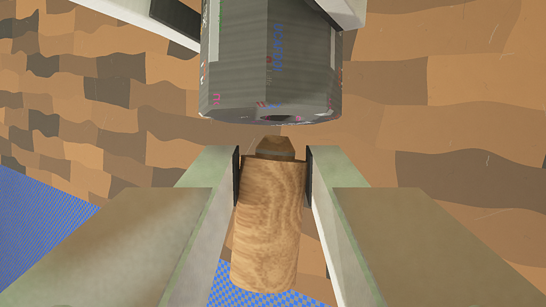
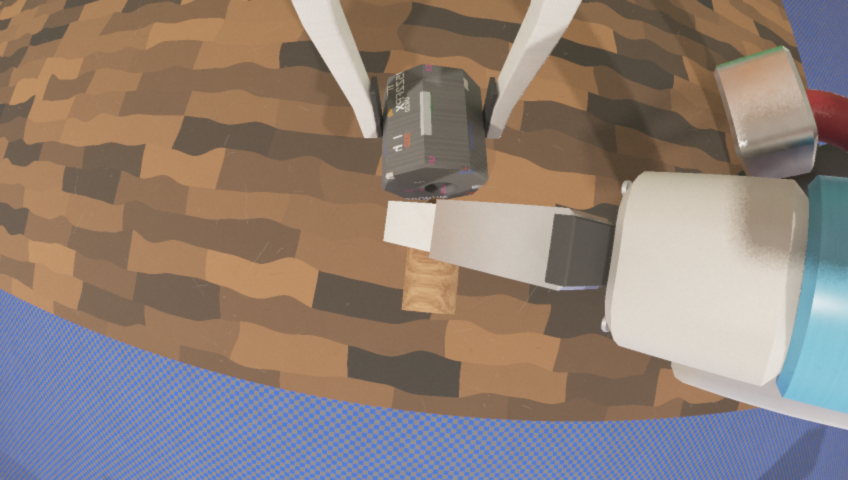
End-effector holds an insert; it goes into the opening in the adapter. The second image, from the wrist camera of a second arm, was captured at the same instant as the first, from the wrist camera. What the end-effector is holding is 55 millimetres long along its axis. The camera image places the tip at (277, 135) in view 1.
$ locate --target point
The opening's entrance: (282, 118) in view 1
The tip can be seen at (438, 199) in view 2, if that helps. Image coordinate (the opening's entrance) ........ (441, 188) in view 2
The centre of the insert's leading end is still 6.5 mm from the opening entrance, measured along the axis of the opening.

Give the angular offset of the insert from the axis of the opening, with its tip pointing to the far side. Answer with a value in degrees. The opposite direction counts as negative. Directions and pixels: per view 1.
-5

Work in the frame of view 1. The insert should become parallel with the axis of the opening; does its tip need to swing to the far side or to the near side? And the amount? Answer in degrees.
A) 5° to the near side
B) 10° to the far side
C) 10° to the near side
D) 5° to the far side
D

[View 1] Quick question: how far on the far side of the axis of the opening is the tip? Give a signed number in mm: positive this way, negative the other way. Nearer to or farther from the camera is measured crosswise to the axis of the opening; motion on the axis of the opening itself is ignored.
0

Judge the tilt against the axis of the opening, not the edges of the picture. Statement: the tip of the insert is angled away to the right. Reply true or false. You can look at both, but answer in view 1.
true

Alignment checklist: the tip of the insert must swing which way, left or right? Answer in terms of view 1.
left
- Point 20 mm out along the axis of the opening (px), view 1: (281, 171)
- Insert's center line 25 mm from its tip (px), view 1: (270, 201)
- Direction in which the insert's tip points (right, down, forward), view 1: [0.10, -0.99, -0.05]
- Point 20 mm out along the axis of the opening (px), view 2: (442, 227)
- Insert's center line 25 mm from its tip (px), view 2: (433, 249)
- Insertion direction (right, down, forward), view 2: [-0.02, -0.98, 0.19]
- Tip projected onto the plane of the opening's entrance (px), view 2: (437, 187)
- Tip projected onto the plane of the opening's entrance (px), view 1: (277, 118)
